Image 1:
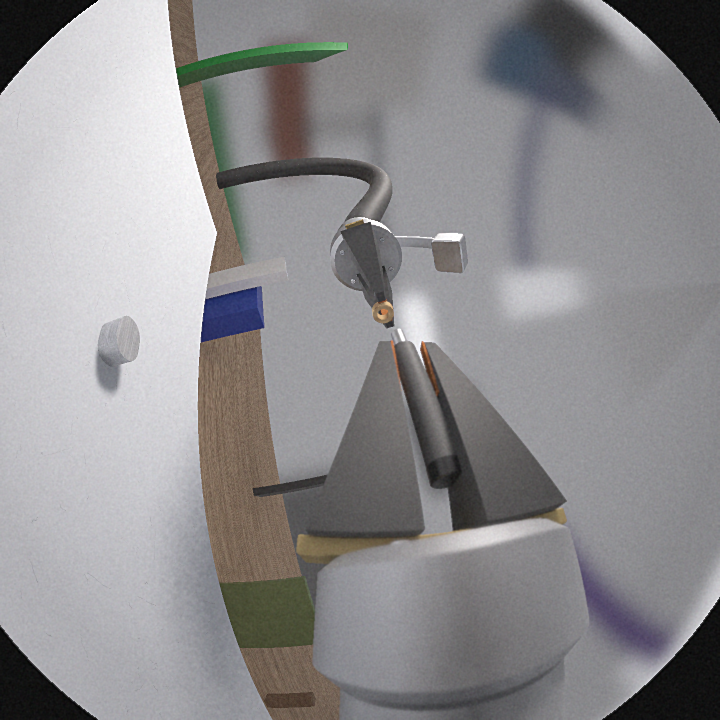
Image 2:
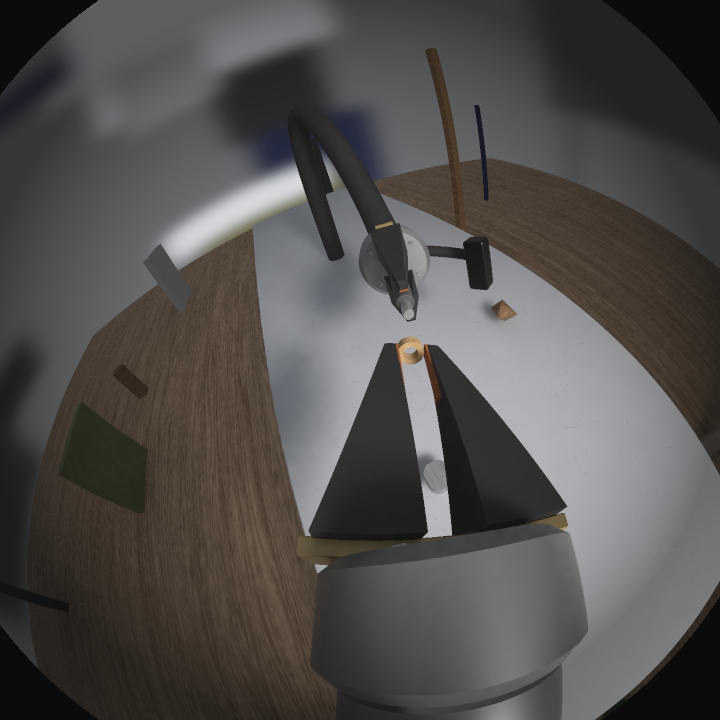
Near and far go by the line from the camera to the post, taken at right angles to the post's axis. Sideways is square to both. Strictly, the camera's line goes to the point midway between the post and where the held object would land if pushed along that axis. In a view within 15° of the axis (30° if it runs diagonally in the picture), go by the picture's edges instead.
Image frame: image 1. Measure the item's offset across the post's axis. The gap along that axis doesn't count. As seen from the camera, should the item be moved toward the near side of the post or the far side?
near

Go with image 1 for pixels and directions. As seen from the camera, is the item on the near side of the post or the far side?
far

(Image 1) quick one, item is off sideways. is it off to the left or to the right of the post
to the left

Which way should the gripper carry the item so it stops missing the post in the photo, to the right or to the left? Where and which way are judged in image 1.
It should carry it to the right.
